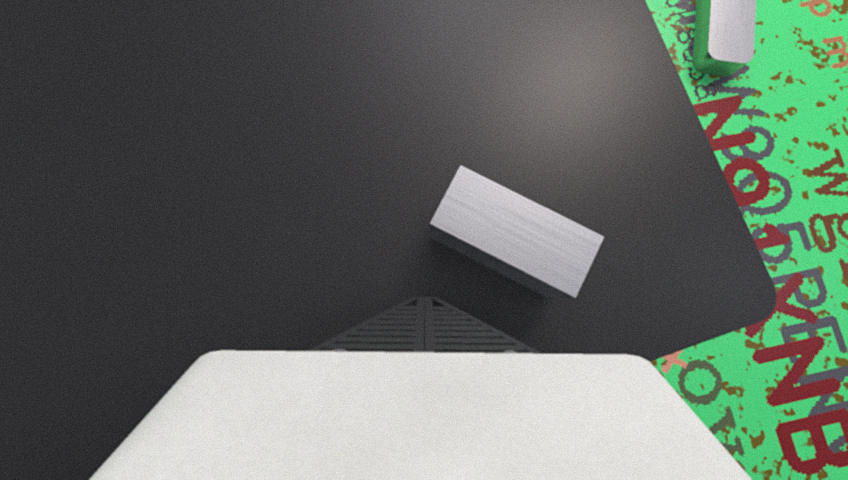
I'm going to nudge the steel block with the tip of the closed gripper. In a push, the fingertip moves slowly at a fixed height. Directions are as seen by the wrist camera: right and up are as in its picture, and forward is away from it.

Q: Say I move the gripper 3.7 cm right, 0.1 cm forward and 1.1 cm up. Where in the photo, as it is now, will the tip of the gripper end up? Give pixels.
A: (535, 272)

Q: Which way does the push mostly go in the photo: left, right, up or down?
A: right

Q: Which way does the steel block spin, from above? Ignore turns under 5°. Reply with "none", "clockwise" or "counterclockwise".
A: counterclockwise

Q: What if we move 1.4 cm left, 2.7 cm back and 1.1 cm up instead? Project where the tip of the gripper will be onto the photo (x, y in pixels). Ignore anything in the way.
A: (372, 279)

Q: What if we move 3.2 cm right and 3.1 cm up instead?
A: (521, 211)
